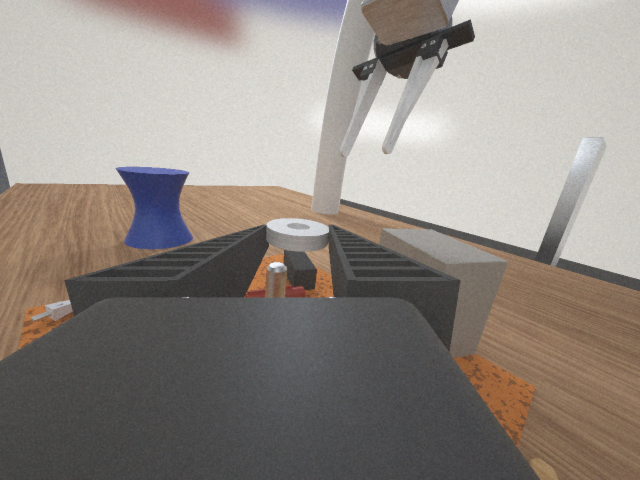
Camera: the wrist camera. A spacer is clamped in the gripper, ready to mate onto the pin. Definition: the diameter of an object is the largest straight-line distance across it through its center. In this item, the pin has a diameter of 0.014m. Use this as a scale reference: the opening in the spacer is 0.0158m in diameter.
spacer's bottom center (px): [297, 240]
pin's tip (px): [277, 265]
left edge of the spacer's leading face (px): [266, 238]
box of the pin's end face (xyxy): [269, 262, 284, 268]
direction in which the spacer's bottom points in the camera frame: [-0.11, 0.95, 0.30]
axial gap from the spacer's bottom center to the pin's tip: 17.3 mm
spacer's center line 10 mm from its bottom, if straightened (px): [298, 226]
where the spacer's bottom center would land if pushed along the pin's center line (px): [295, 263]
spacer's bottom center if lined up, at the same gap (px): [278, 241]
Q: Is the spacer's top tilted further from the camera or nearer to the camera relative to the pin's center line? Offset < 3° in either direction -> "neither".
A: neither
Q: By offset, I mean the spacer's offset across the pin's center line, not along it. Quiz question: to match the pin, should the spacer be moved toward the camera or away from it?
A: Toward it
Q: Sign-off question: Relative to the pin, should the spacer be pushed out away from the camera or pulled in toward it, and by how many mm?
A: In toward the camera, 5.0 mm
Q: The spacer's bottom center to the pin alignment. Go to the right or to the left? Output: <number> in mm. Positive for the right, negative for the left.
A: -12.4
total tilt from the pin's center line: 0°
